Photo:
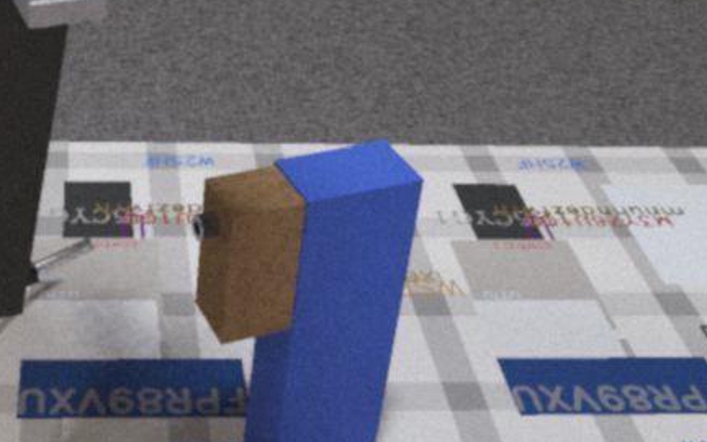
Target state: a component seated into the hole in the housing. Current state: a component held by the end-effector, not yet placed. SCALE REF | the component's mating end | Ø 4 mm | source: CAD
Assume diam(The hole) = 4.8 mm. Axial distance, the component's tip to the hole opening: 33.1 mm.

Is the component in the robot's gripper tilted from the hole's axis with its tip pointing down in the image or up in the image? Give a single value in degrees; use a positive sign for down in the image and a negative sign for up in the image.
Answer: -14
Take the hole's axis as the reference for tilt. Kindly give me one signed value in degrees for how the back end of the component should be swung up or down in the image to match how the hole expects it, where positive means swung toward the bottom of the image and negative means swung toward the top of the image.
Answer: -14°
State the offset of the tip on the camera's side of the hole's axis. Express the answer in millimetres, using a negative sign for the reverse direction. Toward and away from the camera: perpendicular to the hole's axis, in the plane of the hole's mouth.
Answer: 1
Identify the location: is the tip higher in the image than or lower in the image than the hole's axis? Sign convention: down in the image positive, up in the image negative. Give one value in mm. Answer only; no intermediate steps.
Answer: -2
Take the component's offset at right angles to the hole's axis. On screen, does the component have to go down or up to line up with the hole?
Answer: Down
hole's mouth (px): [197, 228]
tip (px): [92, 242]
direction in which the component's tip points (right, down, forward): [0.90, -0.40, 0.15]
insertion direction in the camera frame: [0.93, -0.14, 0.34]
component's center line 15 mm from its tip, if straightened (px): [42, 252]
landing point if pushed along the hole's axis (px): [197, 222]
